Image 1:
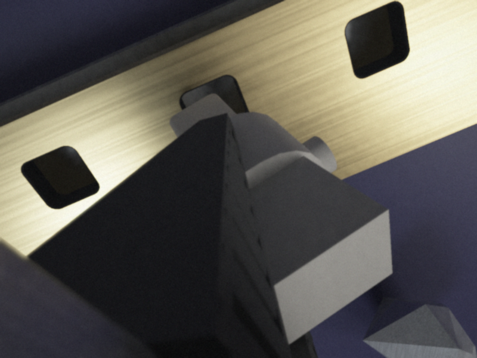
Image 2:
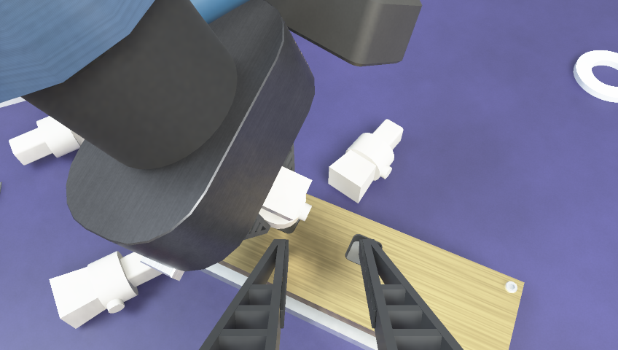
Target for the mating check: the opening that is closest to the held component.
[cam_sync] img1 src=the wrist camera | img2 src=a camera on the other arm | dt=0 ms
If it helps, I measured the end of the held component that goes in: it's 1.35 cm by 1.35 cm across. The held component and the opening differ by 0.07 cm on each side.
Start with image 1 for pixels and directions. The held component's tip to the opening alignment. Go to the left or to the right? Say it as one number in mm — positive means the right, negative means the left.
4.6

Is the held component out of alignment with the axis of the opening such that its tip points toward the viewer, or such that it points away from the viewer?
toward

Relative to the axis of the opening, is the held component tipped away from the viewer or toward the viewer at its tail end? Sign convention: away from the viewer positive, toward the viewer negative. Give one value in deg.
13

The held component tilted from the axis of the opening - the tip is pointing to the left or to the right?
left

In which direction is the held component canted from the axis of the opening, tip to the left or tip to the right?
left

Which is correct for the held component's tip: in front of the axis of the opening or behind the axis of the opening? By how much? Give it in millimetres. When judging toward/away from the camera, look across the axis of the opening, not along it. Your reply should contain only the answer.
behind, 0.9 mm
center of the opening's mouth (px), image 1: (216, 111)
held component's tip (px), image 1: (201, 125)
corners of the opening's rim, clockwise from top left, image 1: (177, 97), (232, 73), (252, 125), (201, 146)
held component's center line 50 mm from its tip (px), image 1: (319, 270)
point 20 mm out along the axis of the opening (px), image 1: (226, 140)
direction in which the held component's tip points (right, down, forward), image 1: [-0.44, -0.55, 0.71]
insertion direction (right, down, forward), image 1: [-0.15, -0.46, 0.87]
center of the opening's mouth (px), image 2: (284, 217)
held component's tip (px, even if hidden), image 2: (276, 210)
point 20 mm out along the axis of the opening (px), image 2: (282, 198)
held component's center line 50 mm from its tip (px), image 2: (278, 189)
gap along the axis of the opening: 4.5 mm
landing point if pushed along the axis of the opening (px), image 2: (276, 214)
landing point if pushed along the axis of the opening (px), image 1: (200, 119)

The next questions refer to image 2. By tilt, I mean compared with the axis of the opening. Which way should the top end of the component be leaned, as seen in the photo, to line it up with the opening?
Left

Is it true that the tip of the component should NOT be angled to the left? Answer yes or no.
yes
